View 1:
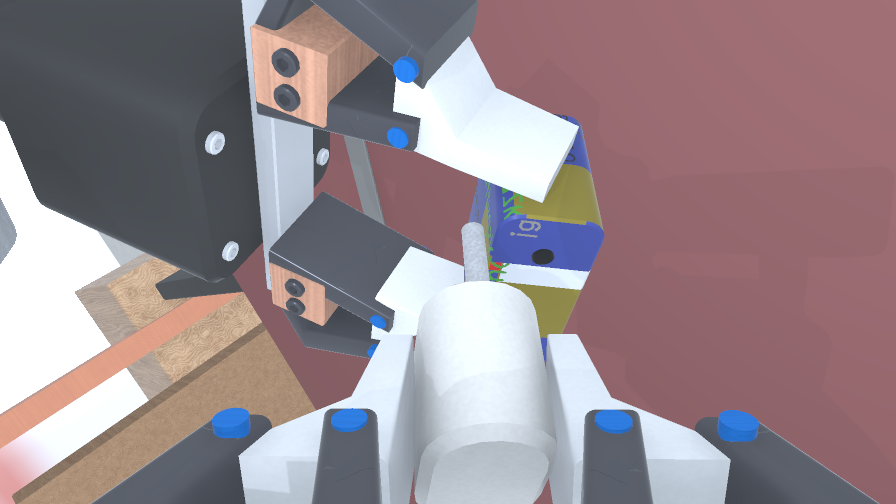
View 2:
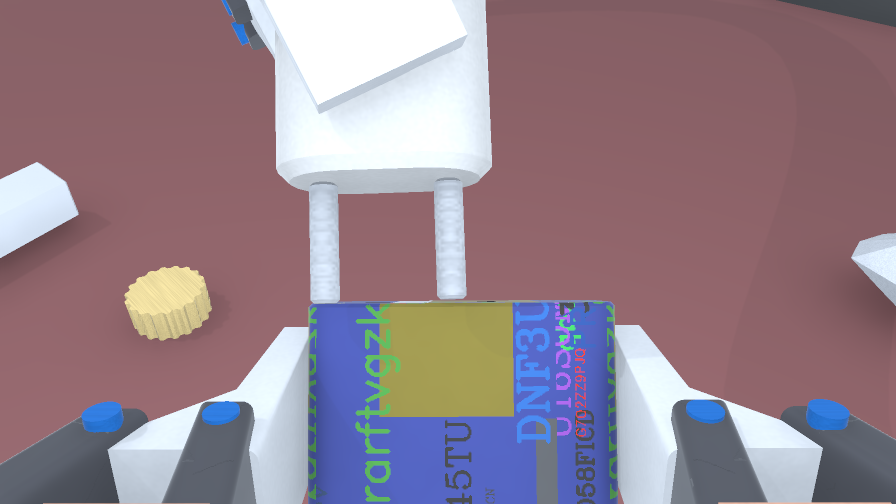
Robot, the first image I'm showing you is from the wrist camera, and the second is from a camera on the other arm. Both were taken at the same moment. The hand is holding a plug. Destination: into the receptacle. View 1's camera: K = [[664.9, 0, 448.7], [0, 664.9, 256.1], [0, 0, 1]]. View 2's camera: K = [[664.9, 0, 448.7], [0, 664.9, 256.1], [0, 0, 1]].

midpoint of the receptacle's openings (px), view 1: (532, 286)
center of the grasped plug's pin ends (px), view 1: (465, 262)
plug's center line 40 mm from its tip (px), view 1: (480, 437)
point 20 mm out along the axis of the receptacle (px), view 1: (539, 364)
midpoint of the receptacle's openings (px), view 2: (433, 301)
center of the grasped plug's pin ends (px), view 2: (388, 301)
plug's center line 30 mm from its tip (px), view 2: (383, 106)
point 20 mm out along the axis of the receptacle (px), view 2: (432, 187)
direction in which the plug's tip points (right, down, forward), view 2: [0.03, 0.99, -0.10]
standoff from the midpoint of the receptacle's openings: 0 mm
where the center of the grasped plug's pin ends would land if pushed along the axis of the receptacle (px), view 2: (388, 304)
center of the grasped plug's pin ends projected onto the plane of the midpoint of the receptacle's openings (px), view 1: (465, 260)
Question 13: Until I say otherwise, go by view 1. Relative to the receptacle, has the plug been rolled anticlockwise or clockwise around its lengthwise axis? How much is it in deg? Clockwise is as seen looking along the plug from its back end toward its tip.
anticlockwise, 1.3°
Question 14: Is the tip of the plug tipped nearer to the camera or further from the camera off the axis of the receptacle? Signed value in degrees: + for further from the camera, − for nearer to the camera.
0.9
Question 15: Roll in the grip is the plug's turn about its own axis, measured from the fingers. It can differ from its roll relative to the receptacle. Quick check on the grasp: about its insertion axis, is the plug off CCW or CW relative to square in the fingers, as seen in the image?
CW
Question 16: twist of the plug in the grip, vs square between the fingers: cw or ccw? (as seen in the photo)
cw
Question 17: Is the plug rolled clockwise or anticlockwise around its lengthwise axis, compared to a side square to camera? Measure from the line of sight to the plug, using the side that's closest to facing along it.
clockwise
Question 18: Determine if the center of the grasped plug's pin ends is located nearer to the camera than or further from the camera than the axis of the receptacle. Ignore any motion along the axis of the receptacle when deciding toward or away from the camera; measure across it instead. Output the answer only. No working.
nearer
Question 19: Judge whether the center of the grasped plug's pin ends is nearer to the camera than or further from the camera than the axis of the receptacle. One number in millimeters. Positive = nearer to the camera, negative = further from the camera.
9
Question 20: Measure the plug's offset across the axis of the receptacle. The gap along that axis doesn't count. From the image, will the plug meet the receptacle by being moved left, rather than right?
No
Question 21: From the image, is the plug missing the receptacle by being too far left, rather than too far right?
Yes
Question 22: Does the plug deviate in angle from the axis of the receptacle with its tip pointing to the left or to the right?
left
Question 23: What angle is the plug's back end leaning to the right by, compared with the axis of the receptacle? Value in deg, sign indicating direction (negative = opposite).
3.2
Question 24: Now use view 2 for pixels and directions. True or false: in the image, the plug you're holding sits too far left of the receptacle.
True
